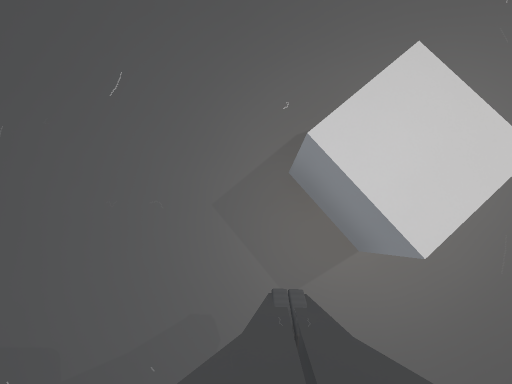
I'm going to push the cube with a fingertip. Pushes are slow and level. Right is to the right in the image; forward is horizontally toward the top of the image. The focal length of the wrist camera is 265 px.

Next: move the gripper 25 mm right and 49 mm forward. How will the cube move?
It slides, and turns clockwise by about 15° (seen from above).

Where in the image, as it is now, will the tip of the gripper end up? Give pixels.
(353, 162)

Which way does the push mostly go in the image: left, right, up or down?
up

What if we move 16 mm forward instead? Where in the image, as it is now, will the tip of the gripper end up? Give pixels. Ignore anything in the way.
(285, 257)

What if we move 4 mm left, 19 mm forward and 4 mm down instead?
(272, 247)

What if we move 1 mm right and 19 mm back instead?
(291, 373)
